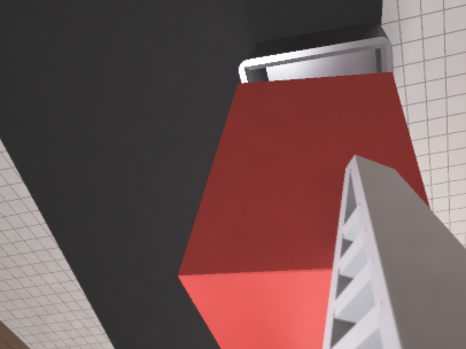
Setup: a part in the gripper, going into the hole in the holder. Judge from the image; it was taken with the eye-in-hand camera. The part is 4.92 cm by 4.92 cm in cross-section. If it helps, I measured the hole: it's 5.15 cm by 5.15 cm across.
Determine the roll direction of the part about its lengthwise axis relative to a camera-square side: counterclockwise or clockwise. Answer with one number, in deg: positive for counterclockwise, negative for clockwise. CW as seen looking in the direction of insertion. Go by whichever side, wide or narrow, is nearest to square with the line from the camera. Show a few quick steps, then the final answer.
Across its tip, its midline runs from (253, 146) to (388, 137)
Square to the camera, that would run from (253, 142) to (387, 142)
So it's rolled about 5° counterclockwise
Answer: 5

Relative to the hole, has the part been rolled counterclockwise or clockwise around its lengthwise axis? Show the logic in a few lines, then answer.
Across its tip, its midline runs from (253, 146) to (388, 137)
Matched to the hole, that would run from (255, 151) to (388, 132)
So it's rolled about 5° clockwise
Answer: Clockwise

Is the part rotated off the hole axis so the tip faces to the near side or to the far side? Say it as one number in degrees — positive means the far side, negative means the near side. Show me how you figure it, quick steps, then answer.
If it were straight, the part would be seen about 24° from end-on
It's seen about 35° from end-on
Its rear end leans 35 - 24 = 11° to the far side, so its tip points to the near side
Answer: -11

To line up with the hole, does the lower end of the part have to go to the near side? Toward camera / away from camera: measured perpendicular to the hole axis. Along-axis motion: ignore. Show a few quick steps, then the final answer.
Tip at (320, 142), hole at (324, 124)
Gap along the axis ≈ 26.1 mm
Pushed straight in, it lands at (322, 116)
Its miss has a component of 7.3 px to the near side
Scale that way ≈ 2.3 px/mm
Offset = 7.3 / 2.3 = 3.2 mm
Answer: No

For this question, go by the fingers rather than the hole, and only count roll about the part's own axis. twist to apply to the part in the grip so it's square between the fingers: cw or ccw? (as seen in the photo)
cw

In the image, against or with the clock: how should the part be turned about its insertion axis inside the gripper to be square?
with the clock

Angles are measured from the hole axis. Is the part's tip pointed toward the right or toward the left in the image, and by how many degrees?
Toward the left, 2°

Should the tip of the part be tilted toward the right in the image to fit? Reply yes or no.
yes

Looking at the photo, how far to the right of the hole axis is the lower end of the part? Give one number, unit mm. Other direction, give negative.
-1.2
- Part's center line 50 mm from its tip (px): (320, 247)
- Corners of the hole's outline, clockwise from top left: (249, 71), (381, 49), (389, 169), (279, 184)
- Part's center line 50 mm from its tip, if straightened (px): (314, 221)
